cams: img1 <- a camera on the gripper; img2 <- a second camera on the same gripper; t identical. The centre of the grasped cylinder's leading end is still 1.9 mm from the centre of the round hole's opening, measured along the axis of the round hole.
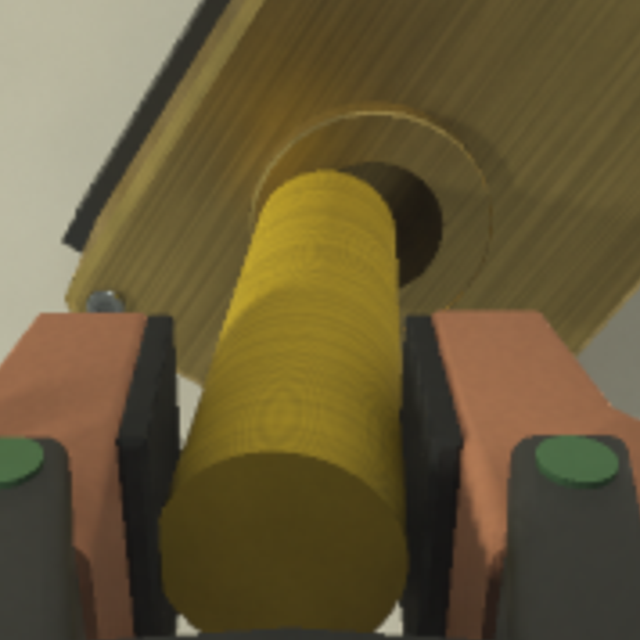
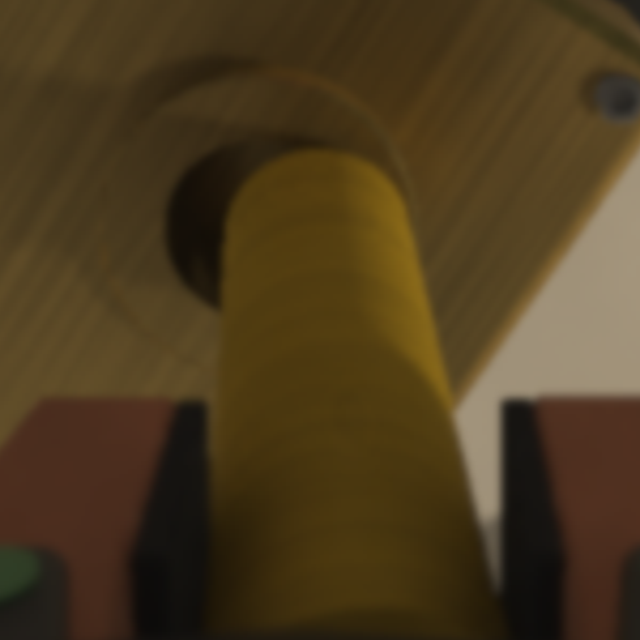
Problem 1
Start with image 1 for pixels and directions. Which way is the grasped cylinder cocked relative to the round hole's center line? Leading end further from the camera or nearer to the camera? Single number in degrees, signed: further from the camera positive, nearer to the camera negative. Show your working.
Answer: Leading end at [325, 238]
50 mm back along its center line: [298, 432]
If it were straight, that would be at [344, 465]
The difference has a component of 36.4 px nearer to the camera
At about 9.63 px/mm, that's 36.4 / 9.63 = 3.8 mm
Its tail end leans asin(3.8 / 50) = 4° that way, so its leading end points further from the camera
Answer: 4

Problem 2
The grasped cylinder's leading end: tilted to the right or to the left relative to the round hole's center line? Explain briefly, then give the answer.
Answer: Leading end at [325, 238]
50 mm back along its center line: [298, 432]
If it were straight, that would be at [344, 465]
The difference has a component of 40.5 px to the left
At about 11.58 px/mm, that's 40.5 / 11.58 = 3.5 mm
Its tail end leans asin(3.5 / 50) = 4° that way, so its leading end points to the right
Answer: right

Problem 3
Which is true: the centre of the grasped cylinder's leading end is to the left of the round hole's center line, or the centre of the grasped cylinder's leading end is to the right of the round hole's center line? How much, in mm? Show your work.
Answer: Leading end at [325, 238], round hole at [371, 230]
Gap along the axis ≈ 1.9 mm
Pushed straight in, it lands at [325, 232]
Its miss has a component of 45.6 px to the left
Scale that way ≈ 7.68 px/mm
Offset = 45.6 / 7.68 = 5.9 mm
Answer: 5.9 mm left
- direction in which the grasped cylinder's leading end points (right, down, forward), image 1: [0.08, -0.40, 0.91]
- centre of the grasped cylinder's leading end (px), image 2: [317, 235]
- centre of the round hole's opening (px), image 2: [258, 231]
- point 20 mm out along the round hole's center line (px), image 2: [238, 310]
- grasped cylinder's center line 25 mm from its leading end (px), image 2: [328, 359]
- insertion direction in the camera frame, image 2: [0.00, -0.18, 0.98]
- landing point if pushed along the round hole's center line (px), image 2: [318, 228]

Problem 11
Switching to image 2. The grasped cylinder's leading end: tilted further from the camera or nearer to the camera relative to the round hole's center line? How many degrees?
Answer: 3° nearer

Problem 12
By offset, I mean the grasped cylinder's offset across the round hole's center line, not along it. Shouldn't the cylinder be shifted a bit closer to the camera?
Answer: No

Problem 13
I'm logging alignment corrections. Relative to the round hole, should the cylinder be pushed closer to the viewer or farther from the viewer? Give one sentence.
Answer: It should be pushed farther from the viewer.
